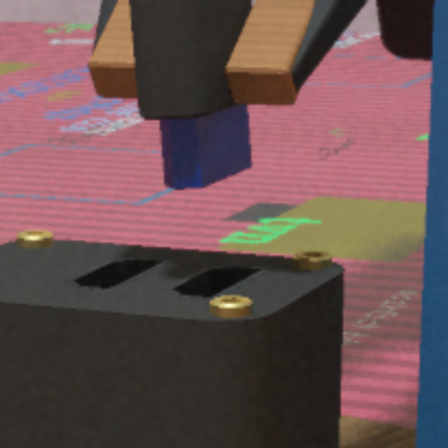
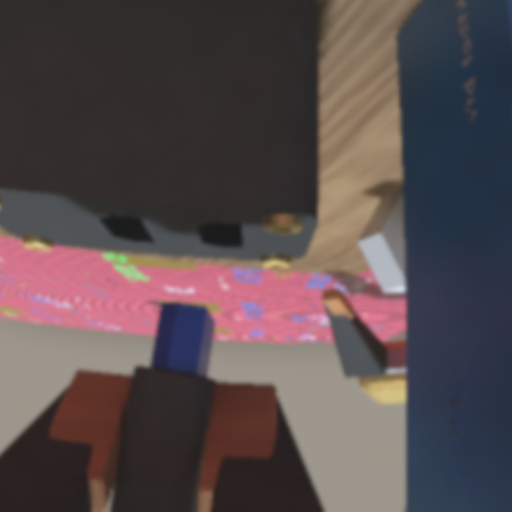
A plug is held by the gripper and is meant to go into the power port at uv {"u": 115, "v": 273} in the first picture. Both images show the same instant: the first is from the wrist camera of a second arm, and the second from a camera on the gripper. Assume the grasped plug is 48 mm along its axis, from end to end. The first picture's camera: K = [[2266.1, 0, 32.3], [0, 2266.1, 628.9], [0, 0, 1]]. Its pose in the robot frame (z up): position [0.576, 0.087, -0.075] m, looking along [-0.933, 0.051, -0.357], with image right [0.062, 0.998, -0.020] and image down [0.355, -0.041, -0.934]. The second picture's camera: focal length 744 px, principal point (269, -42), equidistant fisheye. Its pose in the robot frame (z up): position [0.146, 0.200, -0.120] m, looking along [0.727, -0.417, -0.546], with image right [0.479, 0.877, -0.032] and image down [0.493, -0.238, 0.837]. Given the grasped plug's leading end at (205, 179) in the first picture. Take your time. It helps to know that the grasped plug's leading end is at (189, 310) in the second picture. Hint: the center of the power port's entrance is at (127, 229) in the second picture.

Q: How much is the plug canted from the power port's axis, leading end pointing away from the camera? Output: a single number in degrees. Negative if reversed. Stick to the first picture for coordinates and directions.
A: -3

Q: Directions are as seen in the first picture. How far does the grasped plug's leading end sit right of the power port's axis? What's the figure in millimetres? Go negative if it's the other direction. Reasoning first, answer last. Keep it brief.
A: Leading end at (205, 179), power port at (115, 273)
Gap along the axis ≈ 13.7 mm
Pushed straight in, it lands at (204, 271)
Its miss has a component of 89.4 px right
Scale that way ≈ 6.72 px/mm
Offset = 89.4 / 6.72 = 13.3 mm
=> 13.3

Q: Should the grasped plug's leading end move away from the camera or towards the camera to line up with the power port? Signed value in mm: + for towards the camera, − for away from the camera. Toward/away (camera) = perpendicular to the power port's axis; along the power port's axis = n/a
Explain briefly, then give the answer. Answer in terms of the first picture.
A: The first picture: leading end at (205, 179), power port at (115, 273)
The second picture: leading end at (189, 310), power port at (127, 229)
Let g be the gap along the axis, d the offset away from the first picture's camera, and s the offset to the right in the first picture
s ≈ 13.3 mm
In the first picture it looks 13.5 mm out along the axis: 0.98 g + 0.21 d = 13.5
In the second picture it looks 10.7 mm across the axis (right is positive): -0.55 d + 0.83 s = 10.7
Solving: g = 13.6 mm, d = 0.6 mm
=> 0.6

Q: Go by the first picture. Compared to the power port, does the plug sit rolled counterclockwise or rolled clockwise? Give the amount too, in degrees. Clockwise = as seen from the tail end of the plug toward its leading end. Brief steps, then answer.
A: Across its leading end, its midline runs from (183, 180) to (228, 178)
Matched to the power port, that would run from (183, 180) to (227, 178)
So it's rolled about 1° counterclockwise
=> counterclockwise, 1°

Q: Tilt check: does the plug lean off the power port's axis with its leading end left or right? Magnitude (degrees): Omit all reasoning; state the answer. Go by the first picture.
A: right, 5°

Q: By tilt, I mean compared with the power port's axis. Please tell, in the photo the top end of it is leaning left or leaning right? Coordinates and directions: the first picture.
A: left

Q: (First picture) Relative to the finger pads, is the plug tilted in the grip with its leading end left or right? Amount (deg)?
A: right, 5°

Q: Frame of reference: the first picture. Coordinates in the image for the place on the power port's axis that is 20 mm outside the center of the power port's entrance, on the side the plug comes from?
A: (114, 137)

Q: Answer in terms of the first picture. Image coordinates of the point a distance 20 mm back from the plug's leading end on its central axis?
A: (194, 39)

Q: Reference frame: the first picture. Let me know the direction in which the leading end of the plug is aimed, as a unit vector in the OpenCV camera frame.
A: [0.10, 0.95, 0.31]

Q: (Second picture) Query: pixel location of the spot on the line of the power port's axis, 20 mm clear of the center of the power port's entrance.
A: (116, 345)

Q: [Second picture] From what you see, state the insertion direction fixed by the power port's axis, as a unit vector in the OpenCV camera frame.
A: [0.03, -0.84, 0.55]

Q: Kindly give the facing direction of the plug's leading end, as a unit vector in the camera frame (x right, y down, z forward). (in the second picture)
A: [0.13, -0.82, 0.55]

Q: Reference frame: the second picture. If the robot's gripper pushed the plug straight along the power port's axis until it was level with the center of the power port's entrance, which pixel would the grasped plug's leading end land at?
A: (194, 227)

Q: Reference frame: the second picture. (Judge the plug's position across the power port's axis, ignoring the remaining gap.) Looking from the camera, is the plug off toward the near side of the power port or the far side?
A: Near side

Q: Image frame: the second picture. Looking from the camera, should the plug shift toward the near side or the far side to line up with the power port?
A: Far side
